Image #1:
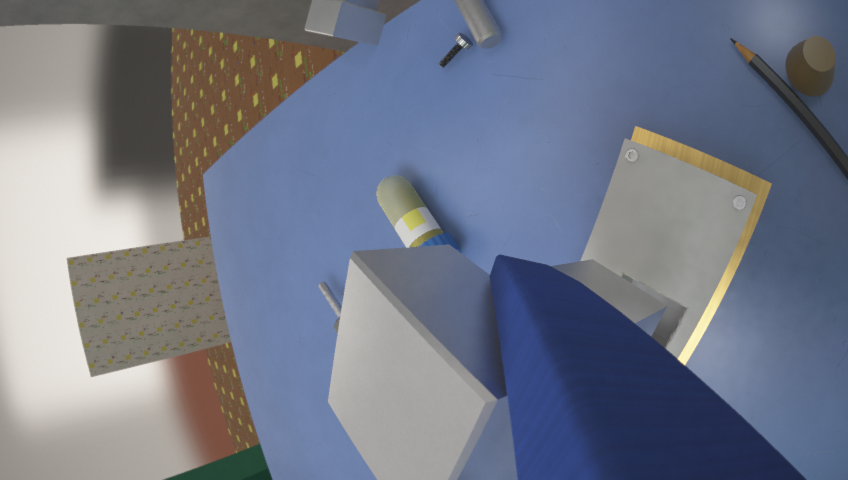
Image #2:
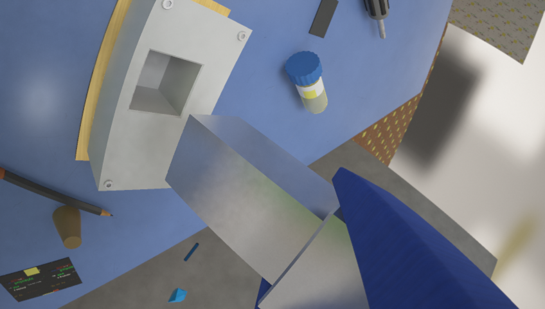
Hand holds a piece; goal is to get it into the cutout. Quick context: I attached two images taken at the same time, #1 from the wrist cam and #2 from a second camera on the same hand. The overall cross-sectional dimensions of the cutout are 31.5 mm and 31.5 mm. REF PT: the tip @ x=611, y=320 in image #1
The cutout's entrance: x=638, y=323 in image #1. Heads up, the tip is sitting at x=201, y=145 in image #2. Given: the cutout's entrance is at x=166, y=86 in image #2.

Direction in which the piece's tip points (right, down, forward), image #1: [0.80, -0.05, 0.60]
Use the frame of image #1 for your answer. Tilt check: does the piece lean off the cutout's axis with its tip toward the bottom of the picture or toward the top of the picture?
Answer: Down
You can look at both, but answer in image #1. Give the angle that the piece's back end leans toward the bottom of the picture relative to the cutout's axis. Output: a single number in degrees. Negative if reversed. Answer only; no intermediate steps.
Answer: -3
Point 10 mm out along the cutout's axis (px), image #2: x=173, y=94
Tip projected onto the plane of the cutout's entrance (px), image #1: x=636, y=294
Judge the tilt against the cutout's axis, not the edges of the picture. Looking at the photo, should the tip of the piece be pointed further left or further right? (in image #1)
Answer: It should be pointed further left.
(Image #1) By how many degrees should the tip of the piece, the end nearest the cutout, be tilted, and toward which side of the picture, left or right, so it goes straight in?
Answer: 11° to the left
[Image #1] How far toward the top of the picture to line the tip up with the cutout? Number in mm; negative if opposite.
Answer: -12.2
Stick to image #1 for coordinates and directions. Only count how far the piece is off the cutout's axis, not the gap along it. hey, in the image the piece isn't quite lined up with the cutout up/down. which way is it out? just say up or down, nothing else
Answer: up
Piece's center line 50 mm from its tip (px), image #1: x=517, y=358
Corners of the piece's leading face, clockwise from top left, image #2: x=189, y=115, x=234, y=117, x=210, y=167, x=166, y=175
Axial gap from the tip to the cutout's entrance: 36.9 mm
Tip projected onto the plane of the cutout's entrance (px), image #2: x=169, y=106
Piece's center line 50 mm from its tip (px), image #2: x=288, y=219
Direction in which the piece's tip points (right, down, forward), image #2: [-0.75, -0.56, 0.35]
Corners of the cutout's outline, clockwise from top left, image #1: x=622, y=274, x=687, y=308, x=652, y=370, x=593, y=335
